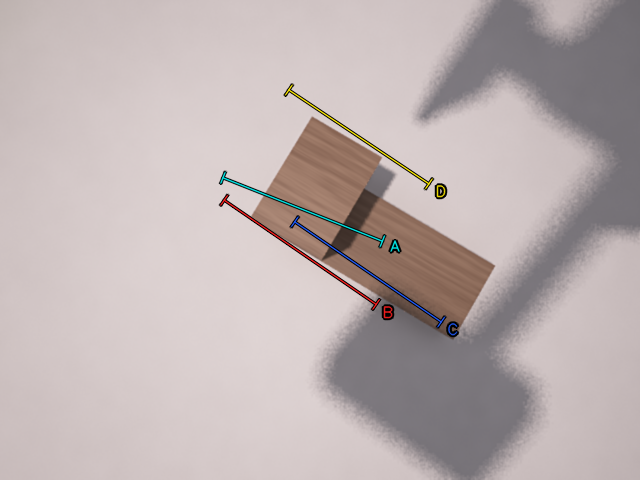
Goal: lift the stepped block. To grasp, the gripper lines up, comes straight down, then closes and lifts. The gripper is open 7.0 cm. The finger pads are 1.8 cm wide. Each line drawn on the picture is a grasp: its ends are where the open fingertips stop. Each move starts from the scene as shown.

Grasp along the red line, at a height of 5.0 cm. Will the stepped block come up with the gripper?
Yes.

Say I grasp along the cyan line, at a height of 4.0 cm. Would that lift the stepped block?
Yes
